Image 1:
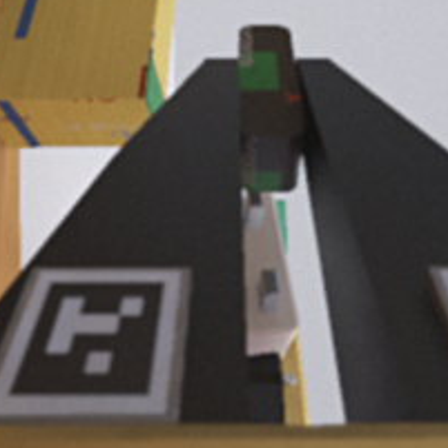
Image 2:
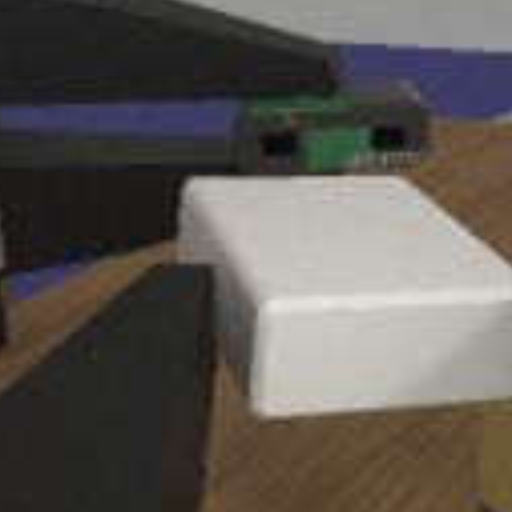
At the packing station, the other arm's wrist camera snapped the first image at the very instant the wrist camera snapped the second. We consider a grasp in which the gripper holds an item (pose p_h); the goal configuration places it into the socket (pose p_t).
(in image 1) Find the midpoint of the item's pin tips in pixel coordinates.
[262, 236]
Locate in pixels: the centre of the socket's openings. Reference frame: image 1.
[263, 129]
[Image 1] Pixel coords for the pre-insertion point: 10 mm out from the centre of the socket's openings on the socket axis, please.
[262, 155]
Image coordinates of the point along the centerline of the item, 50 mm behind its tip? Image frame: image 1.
[252, 289]
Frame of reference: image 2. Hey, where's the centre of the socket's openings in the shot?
[333, 141]
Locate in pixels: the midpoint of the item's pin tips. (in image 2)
[263, 186]
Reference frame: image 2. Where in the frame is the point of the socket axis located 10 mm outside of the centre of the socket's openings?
[338, 156]
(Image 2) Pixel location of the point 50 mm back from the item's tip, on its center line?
[366, 309]
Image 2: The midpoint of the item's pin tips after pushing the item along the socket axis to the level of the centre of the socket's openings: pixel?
[261, 146]
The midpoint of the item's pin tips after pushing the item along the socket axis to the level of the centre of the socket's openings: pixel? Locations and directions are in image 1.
[266, 175]
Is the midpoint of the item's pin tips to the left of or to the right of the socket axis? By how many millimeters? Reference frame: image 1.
right, 1.1 mm
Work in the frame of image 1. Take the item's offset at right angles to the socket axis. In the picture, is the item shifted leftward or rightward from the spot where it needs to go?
It's shifted rightward.
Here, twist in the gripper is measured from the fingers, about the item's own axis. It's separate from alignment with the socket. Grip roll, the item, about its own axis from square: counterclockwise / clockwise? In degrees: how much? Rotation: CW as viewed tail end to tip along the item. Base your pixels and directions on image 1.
clockwise, 7°
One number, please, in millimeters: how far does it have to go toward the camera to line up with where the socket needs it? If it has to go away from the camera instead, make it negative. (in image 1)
-14.5 mm
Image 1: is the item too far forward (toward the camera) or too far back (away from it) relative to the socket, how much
too far forward, 14.5 mm
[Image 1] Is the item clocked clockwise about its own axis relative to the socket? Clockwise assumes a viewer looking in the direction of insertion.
yes
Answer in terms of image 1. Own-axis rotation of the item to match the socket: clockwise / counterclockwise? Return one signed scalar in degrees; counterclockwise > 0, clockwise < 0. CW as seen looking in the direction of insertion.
9
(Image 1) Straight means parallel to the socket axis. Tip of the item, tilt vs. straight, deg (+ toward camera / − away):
14°
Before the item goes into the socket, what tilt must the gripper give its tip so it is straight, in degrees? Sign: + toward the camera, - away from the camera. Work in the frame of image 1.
-14°
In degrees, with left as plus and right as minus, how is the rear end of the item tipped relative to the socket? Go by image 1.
+3°
